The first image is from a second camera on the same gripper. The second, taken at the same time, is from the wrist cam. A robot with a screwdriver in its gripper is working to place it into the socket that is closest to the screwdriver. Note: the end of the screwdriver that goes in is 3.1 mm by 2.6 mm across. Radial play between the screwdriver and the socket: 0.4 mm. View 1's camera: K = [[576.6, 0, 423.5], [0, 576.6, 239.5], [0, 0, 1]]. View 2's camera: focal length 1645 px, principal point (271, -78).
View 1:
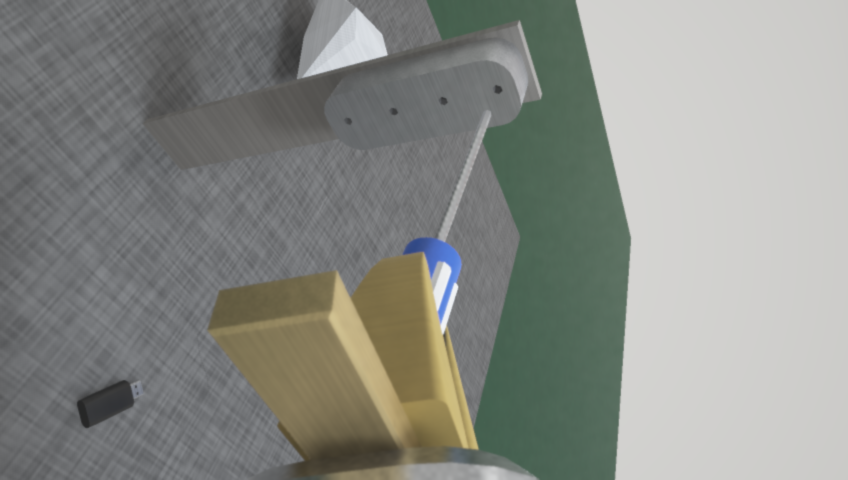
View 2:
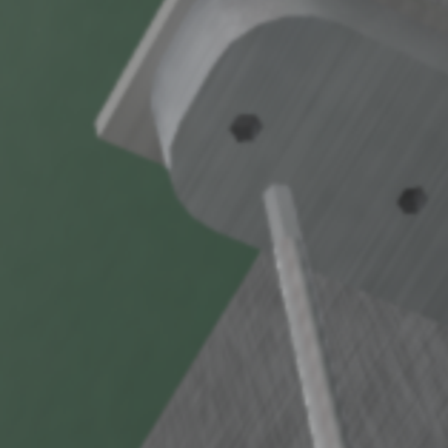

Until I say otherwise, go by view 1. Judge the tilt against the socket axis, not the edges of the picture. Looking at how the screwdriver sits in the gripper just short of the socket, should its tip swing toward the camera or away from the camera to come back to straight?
Its tip should swing 4.7° toward the camera.

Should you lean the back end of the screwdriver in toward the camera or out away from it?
away
